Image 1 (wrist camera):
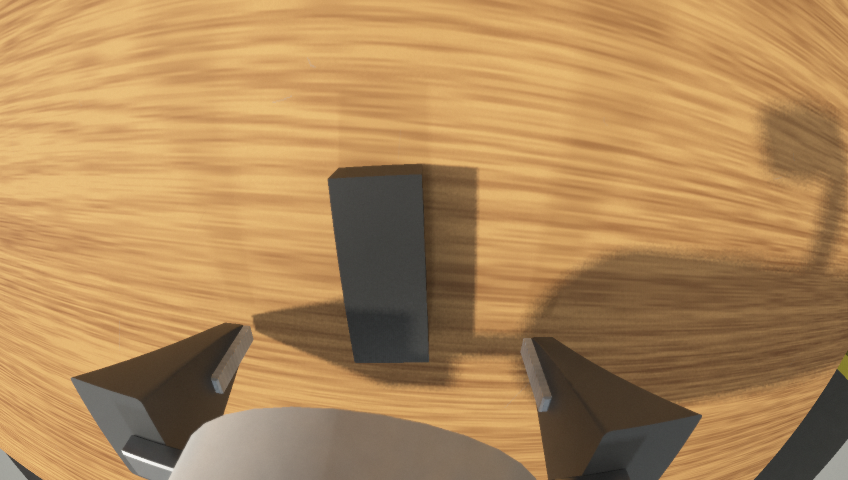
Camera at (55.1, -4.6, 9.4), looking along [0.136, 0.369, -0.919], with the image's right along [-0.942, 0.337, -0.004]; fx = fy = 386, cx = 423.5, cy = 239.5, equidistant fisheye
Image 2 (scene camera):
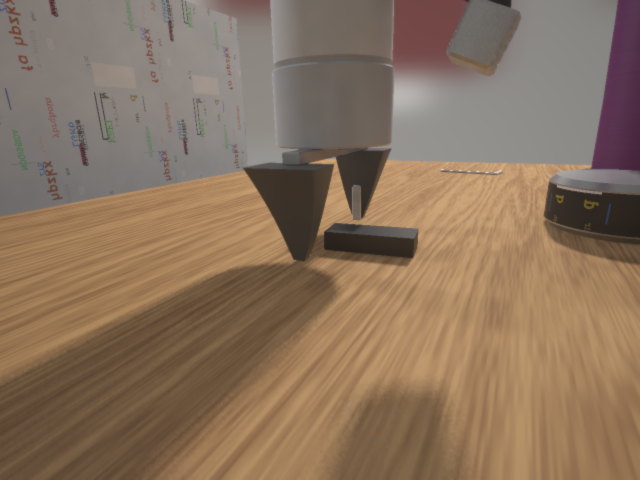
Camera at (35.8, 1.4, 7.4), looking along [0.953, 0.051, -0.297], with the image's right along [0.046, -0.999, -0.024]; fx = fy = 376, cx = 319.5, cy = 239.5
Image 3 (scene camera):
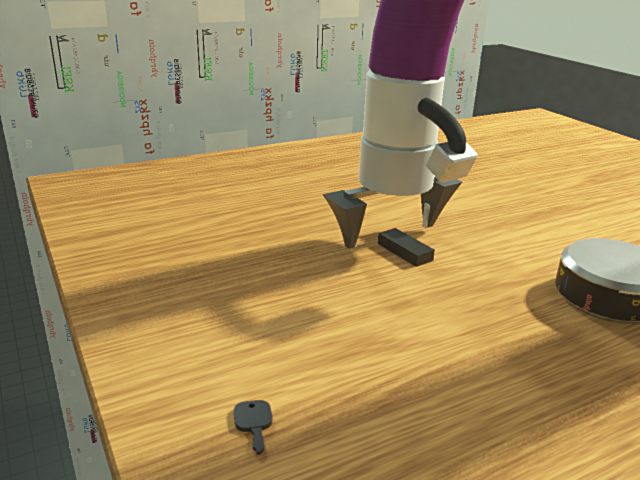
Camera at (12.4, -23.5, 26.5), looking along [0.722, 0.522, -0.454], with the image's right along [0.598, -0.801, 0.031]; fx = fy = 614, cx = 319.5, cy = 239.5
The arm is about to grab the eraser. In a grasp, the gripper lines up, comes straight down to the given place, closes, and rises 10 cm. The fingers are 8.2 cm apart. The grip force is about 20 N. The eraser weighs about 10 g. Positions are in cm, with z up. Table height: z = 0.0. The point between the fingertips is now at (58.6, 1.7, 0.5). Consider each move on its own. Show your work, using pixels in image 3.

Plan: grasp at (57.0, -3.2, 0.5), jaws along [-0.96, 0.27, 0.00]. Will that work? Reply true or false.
Open fingertips: (395, 272) and (458, 246)
Their height above the table: 0.5 cm
Way in: clear.
The fingers overlap it by 0.7 cm from their tips.
Width at the pads: 2.0 cm
Once gripped, the pads press on it head-on.
Weight: about 10 g
Center of mass: (405, 246), 2.6 cm horizontally from the middle of where it's gripped
The pads can hold that.
Answer: true

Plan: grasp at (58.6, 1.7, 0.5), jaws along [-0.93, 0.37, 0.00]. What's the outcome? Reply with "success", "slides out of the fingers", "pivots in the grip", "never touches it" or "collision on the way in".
Open fingertips: (354, 245) and (423, 227)
Their height above the table: 0.5 cm
Way in: clear.
The fingers overlap it by 0.6 cm from their tips.
Width at the pads: 2.0 cm
Once gripped, the pads press on it head-on.
Weight: about 10 g
Center of mass: (405, 246), 2.5 cm horizontally from the middle of where it's gripped
The pads can hold that.
Answer: success

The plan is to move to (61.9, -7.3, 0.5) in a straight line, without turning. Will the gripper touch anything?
Path of the gripper's tip: (390, 236) to (493, 252)
Height above the table: 0.5 cm to 0.5 cm
After 4.5 cm, a finger hits the eraser at (401, 252).
Answer: Yes
